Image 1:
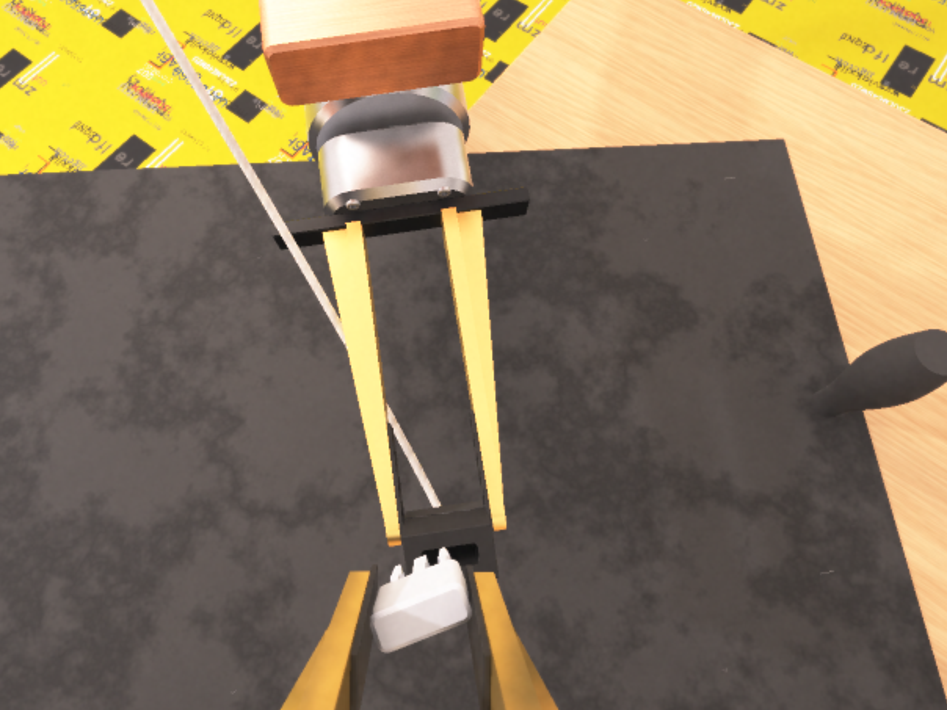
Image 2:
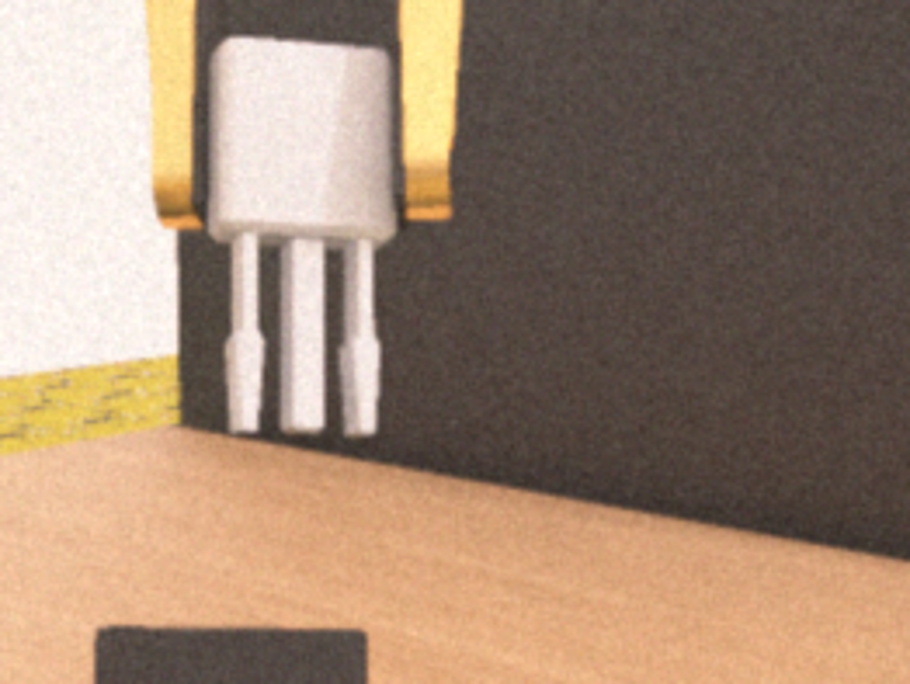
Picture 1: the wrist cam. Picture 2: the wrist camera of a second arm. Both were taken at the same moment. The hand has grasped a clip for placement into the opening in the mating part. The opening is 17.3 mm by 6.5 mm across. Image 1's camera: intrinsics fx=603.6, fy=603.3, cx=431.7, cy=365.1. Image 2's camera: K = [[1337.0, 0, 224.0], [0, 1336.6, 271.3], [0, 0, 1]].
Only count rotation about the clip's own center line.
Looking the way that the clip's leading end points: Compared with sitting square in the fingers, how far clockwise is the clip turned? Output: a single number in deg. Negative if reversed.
-22
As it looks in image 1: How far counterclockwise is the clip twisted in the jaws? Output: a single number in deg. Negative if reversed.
22
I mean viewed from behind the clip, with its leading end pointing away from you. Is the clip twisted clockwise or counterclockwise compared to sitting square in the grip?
counterclockwise
